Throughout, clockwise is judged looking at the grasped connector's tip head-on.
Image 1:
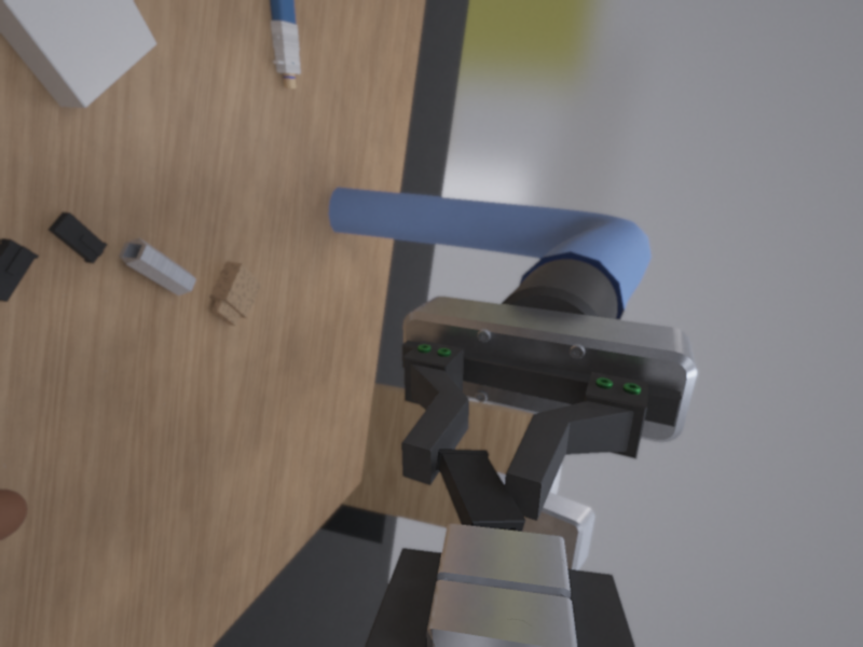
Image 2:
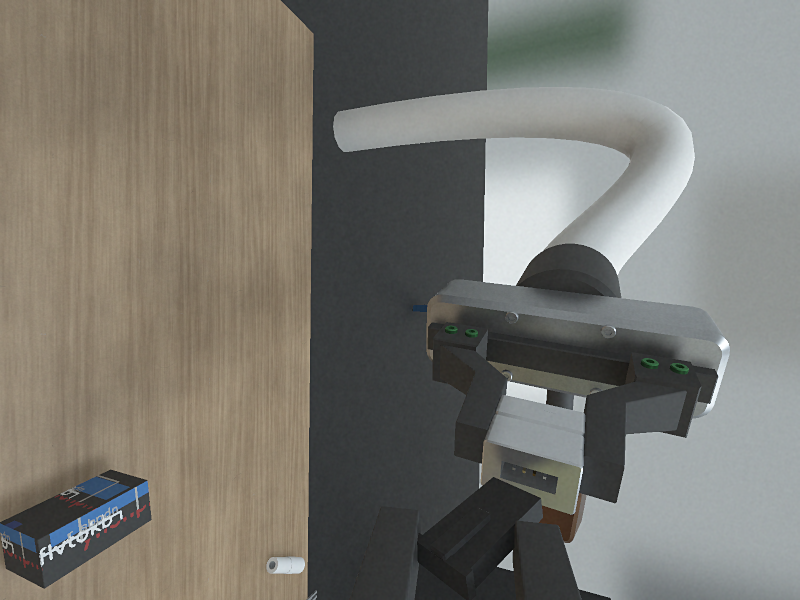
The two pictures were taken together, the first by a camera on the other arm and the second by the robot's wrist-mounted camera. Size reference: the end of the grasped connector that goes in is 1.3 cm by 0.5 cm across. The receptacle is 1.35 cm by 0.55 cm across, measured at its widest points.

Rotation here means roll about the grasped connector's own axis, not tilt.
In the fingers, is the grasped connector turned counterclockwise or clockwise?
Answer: clockwise

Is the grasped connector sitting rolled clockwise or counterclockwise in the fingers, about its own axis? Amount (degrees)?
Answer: 10.2 degrees clockwise

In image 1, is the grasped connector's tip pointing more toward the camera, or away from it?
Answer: toward
